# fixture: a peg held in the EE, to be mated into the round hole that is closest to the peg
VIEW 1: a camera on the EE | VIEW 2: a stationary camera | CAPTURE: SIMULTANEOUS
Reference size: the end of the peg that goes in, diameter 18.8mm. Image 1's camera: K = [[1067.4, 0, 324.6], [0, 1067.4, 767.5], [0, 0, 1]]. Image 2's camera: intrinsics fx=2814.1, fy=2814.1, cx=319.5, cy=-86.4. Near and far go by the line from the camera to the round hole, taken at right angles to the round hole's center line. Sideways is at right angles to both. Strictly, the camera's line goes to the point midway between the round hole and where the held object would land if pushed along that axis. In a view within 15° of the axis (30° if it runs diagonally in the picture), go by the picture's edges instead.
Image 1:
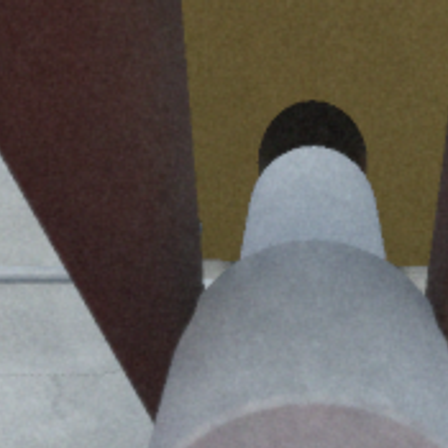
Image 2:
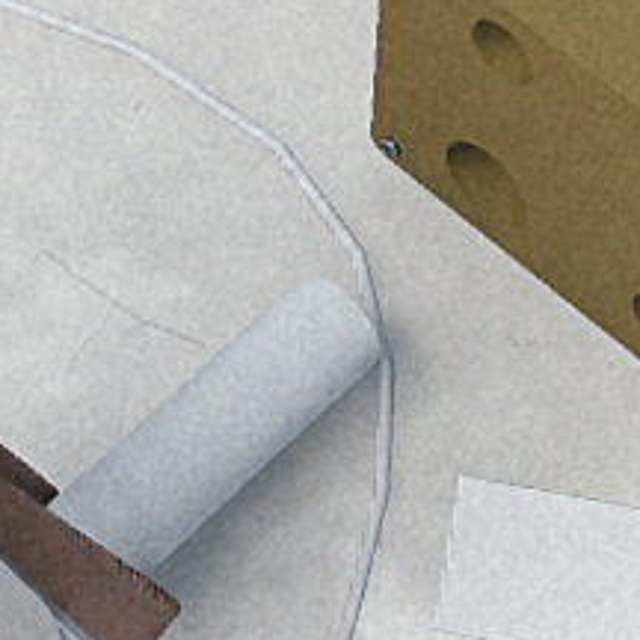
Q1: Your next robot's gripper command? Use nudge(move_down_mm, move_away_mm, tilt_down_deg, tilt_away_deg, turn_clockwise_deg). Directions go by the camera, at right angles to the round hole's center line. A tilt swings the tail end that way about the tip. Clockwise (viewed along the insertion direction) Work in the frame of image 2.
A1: nudge(0.0, 0.1, 0, 0, 0)
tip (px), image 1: (313, 219)
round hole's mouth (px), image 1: (312, 164)
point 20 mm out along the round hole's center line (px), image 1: (312, 191)
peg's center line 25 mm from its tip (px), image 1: (313, 269)
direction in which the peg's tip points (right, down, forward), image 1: [-0.01, -0.65, 0.76]
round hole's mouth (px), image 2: (486, 184)
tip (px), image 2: (340, 318)
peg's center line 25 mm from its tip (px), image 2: (235, 413)
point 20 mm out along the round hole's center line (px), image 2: (409, 255)
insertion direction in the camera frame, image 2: [0.69, -0.56, 0.46]
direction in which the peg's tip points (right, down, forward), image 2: [0.69, -0.56, 0.46]
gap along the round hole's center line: 37.3 mm
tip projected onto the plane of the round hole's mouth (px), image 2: (486, 184)
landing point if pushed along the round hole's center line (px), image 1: (312, 163)
